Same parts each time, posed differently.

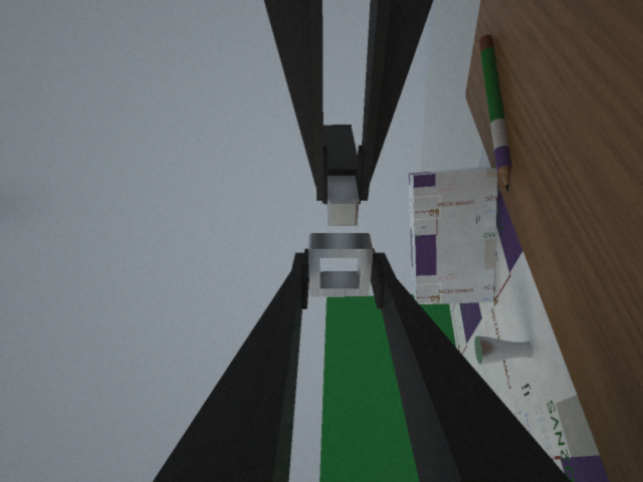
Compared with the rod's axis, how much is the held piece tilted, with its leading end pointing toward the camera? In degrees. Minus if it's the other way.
0
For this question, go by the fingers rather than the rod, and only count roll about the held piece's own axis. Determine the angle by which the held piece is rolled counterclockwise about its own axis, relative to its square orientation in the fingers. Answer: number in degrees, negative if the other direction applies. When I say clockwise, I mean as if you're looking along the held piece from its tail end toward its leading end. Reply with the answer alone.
0

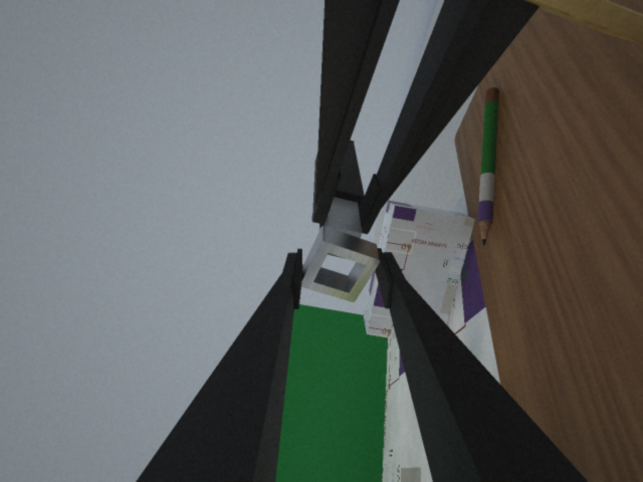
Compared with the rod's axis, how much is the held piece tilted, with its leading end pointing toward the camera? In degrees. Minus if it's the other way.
-1
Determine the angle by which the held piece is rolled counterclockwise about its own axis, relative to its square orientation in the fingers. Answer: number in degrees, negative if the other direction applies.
-22
